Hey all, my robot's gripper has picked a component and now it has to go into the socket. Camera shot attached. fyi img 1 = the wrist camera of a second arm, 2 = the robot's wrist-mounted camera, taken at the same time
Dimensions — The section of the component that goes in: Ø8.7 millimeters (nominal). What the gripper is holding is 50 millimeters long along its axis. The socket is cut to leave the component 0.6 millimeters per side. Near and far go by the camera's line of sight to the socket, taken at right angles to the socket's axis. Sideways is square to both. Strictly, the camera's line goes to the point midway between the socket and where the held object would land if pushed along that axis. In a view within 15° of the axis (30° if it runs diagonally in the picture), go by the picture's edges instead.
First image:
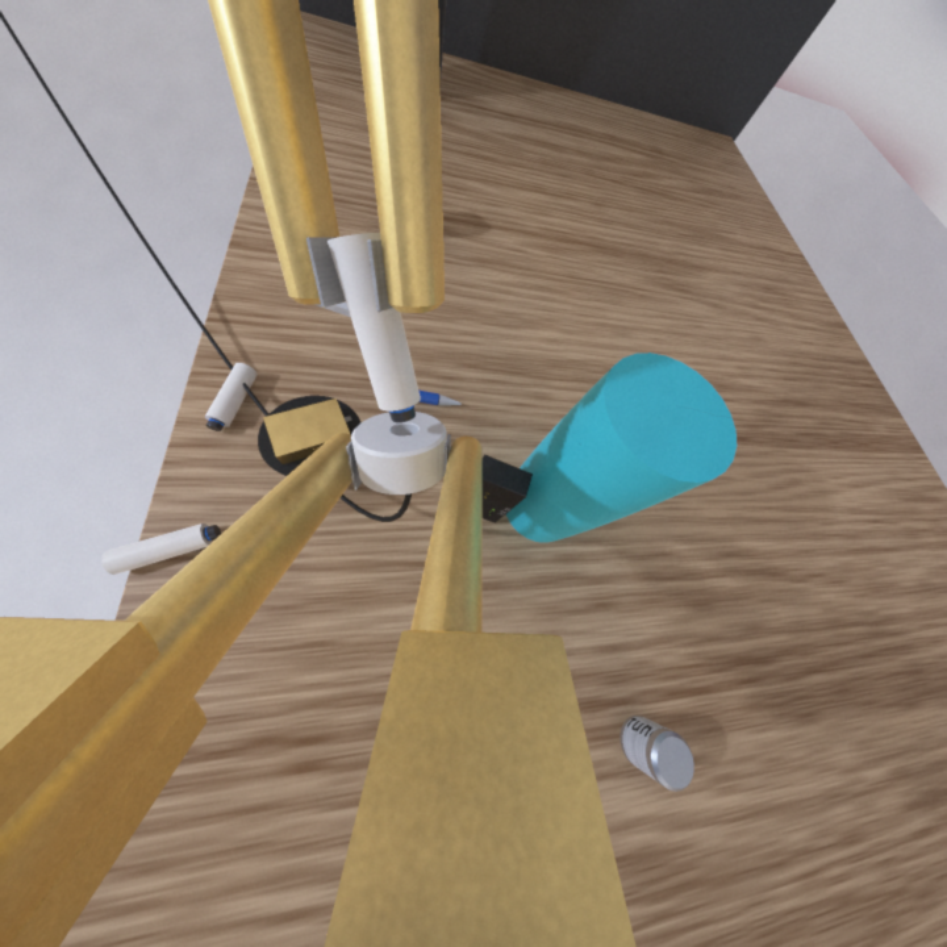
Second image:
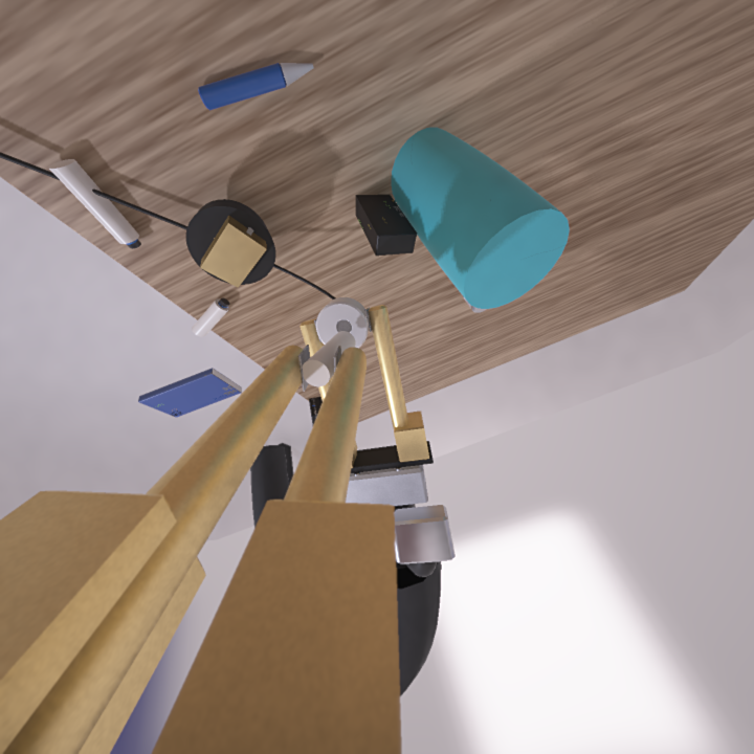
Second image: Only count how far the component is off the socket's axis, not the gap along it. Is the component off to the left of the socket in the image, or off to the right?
It's off to the right.

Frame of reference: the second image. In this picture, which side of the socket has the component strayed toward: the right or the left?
It has strayed toward the right.

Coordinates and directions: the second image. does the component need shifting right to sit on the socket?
no

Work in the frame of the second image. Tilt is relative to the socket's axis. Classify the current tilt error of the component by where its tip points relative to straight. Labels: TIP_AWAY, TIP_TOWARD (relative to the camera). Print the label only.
TIP_TOWARD

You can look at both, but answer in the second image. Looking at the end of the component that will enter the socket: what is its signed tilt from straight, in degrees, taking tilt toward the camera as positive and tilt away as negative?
4°

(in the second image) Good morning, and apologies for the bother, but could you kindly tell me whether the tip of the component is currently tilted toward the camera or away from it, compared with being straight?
Toward

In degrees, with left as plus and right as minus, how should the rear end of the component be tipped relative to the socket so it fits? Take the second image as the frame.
-8°

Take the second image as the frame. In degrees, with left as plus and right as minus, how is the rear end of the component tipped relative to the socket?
+8°

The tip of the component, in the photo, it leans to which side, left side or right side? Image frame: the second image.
right

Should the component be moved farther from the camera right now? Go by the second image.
No
